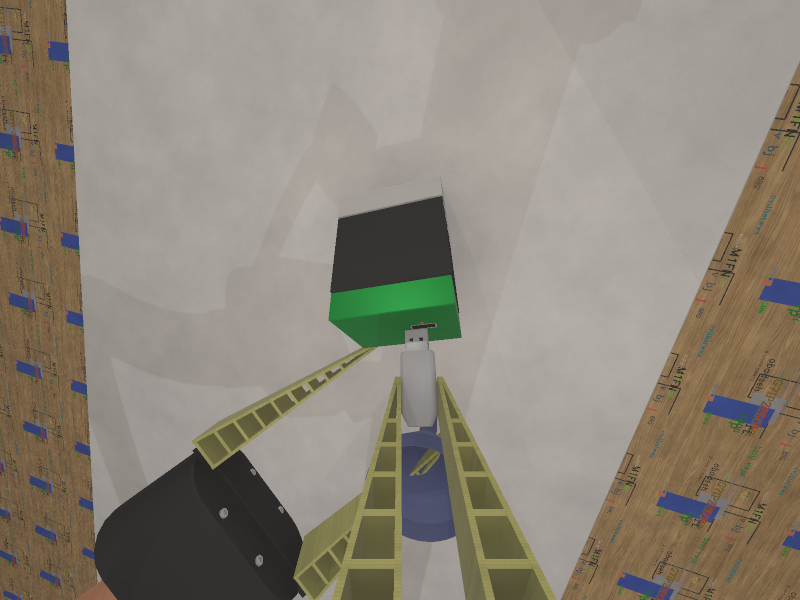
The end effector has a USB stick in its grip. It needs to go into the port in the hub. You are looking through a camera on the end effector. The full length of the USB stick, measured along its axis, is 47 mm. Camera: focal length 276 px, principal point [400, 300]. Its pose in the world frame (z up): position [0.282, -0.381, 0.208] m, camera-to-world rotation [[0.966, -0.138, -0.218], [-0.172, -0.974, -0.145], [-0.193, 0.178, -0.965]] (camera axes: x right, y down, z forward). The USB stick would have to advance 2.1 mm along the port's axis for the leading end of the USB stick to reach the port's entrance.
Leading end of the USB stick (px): [416, 330]
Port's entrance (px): [423, 326]
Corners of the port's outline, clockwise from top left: [411, 326], [434, 323], [435, 326], [413, 329]
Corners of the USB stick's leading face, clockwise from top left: [404, 330], [426, 328], [428, 330], [406, 332]
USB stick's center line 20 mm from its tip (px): [417, 367]
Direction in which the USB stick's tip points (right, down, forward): [-0.01, -0.90, 0.43]
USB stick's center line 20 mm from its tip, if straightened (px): [418, 367]
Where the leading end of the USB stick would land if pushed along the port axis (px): [416, 327]

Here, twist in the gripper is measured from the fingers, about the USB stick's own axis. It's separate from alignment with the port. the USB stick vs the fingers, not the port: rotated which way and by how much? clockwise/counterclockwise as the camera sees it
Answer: counterclockwise, 13.8°

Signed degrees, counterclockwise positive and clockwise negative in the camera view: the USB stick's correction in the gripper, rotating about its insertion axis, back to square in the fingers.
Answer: -13.8°

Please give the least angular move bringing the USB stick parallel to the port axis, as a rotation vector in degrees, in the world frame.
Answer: [-2, 1, 1]

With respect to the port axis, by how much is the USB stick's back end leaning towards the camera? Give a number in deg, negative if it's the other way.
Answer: -2.1

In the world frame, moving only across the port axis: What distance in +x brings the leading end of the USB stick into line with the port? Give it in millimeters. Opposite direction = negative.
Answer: 4

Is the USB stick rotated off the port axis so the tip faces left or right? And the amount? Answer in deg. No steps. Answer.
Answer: 0.7 degrees right

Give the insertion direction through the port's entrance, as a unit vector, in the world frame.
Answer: [0.00, 0.80, -0.60]
